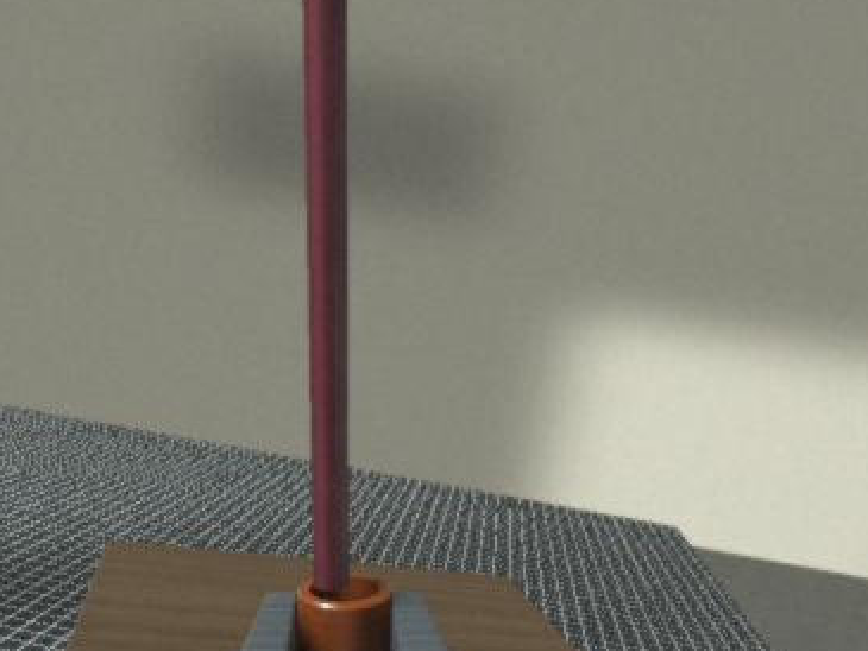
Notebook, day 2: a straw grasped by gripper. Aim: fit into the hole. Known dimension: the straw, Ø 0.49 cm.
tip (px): (331, 583)
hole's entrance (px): (344, 588)
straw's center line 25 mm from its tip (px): (329, 396)
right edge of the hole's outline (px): (379, 588)
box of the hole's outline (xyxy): [308, 576, 379, 601]
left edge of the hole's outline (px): (308, 588)
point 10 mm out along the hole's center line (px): (344, 517)
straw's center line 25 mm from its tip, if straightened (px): (329, 396)
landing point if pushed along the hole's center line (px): (331, 592)
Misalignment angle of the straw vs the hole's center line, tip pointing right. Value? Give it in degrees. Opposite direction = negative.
0
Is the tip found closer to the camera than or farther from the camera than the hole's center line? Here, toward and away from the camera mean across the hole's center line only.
closer
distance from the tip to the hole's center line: 2.4 mm
